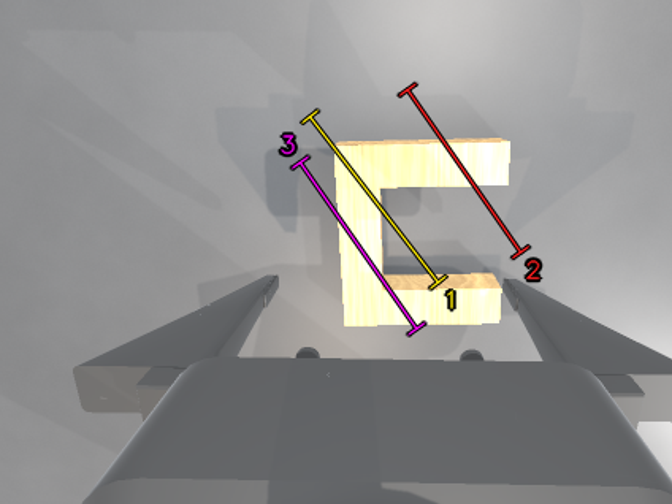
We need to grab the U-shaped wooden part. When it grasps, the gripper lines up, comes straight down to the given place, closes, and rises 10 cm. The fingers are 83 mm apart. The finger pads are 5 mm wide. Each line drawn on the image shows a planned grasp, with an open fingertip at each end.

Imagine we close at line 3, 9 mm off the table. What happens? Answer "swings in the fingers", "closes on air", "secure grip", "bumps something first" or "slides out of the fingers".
slides out of the fingers
